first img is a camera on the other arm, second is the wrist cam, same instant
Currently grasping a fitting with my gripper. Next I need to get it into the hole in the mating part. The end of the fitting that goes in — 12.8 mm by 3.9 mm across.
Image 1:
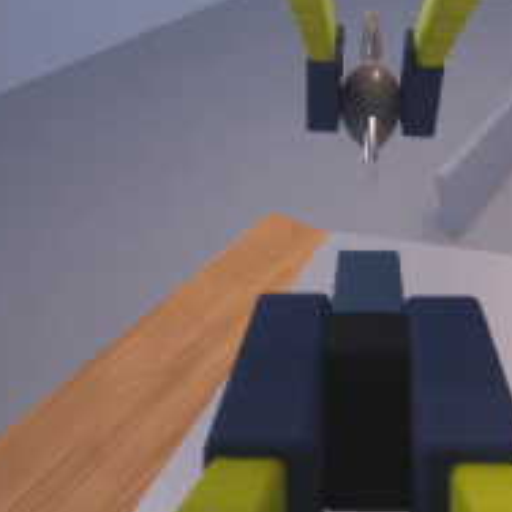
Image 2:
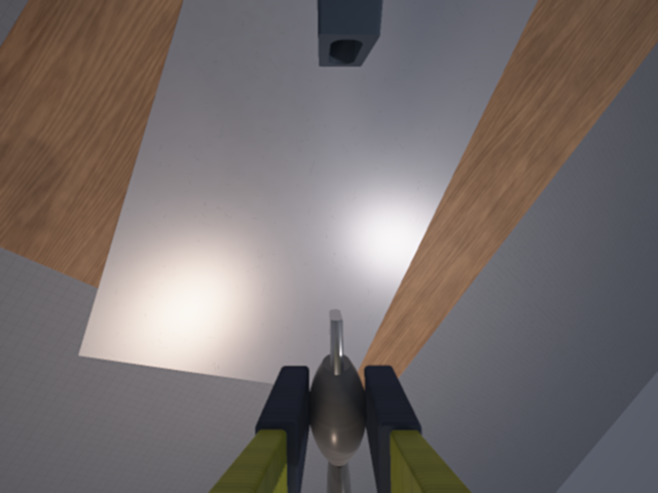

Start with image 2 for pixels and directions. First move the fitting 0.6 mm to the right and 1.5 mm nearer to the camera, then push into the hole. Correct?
Not yet. Swing the fitting's back end 2 degrees to the left and 28 degrees further from the camera, pivoting on its tip. Then make that move, and slide it straight in.
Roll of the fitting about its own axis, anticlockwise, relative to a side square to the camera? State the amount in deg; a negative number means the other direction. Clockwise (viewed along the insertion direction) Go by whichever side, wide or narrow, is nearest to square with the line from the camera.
-3
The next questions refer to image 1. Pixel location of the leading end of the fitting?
[370, 176]
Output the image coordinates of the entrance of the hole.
[368, 310]
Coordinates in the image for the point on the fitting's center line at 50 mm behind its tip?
[370, 64]
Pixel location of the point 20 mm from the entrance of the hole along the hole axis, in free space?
[368, 249]
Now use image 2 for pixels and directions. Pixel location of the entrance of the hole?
[343, 53]
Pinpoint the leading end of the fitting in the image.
[335, 314]
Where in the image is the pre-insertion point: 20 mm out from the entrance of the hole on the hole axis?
[340, 168]
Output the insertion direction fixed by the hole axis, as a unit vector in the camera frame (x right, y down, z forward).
[0.00, -0.89, -0.47]
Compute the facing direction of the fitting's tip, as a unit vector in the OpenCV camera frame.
[-0.02, -1.00, 0.01]
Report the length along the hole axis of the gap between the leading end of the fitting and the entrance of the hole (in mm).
65.8 mm
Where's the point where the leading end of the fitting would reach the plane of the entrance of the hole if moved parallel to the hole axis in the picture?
[340, 56]
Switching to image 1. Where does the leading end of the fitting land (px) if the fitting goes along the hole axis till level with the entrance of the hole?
[371, 320]
